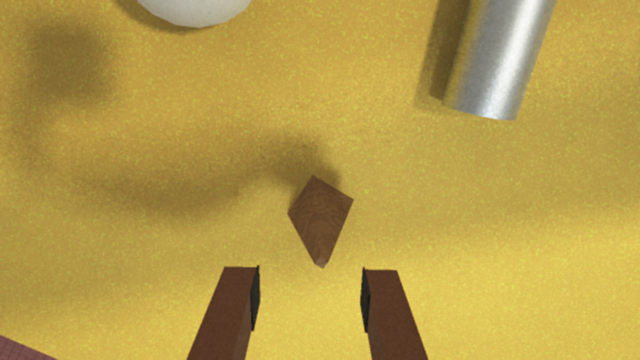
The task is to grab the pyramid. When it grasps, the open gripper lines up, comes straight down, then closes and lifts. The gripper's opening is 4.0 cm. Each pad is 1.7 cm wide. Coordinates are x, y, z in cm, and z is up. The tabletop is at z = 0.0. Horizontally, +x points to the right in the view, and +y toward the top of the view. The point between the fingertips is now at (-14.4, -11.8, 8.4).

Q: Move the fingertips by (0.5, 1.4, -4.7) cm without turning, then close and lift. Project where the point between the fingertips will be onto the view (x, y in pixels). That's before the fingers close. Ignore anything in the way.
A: (321, 204)

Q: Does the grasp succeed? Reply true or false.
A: false

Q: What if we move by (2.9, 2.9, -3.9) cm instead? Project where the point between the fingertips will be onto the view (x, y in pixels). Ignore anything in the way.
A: (374, 182)

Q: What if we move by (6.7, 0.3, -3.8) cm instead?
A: (448, 231)

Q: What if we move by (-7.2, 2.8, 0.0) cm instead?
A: (116, 221)

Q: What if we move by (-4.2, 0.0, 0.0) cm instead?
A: (204, 284)
